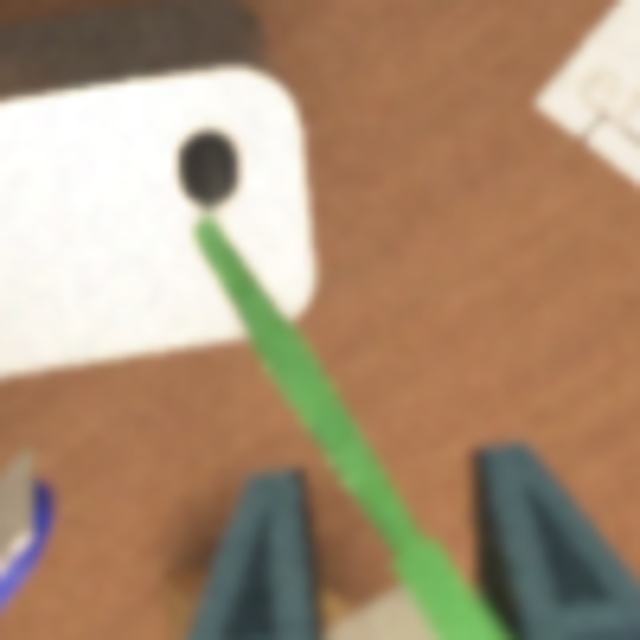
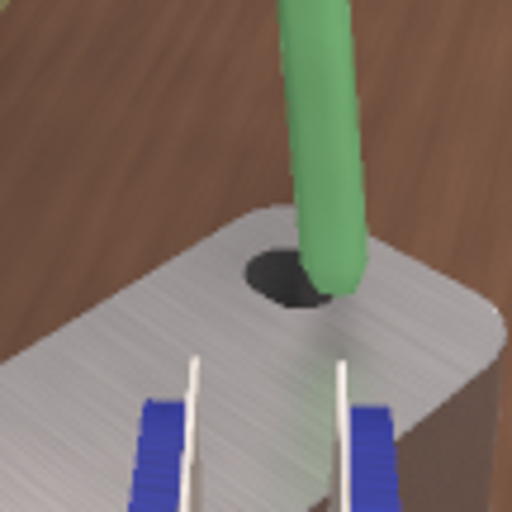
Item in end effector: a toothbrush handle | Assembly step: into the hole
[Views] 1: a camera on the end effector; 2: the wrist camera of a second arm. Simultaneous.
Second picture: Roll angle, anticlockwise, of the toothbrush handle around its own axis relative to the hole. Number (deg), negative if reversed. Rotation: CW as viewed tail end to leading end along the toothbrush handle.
23
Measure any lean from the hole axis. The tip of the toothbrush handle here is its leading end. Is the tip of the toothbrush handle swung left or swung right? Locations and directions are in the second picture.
It's swung right.
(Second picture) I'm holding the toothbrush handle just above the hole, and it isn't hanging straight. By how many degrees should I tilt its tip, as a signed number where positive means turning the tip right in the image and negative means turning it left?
-4°
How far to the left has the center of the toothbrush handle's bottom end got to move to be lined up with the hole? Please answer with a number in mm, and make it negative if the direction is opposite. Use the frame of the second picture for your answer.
5.7
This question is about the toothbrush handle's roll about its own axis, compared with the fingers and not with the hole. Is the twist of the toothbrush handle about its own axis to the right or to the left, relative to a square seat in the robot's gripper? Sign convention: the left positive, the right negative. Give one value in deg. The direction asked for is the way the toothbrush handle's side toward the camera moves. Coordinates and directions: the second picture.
-24
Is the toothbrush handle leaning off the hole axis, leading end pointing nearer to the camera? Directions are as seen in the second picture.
Yes
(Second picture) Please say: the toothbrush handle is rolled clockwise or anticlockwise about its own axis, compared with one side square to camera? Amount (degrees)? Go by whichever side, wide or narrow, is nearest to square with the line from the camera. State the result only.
22 degrees clockwise
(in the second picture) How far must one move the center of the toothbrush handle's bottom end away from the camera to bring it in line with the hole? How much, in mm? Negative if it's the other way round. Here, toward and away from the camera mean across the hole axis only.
7.4
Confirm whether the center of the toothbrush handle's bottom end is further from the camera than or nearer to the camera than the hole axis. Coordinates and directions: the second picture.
Nearer
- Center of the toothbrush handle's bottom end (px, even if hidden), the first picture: (208, 235)
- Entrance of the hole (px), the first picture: (208, 168)
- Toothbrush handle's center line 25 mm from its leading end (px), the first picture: (235, 277)
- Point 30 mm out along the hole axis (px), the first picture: (226, 253)
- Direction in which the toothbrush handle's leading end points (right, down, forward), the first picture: [-0.21, -0.41, 0.89]
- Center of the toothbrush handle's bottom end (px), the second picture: (336, 289)
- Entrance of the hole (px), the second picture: (293, 277)
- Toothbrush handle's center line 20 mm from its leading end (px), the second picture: (324, 144)
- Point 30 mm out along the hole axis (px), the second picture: (289, 84)
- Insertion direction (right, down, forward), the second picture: [0.02, 0.84, 0.54]
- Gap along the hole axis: 4.0 mm
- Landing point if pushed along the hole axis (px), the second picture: (336, 313)
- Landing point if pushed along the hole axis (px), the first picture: (205, 224)
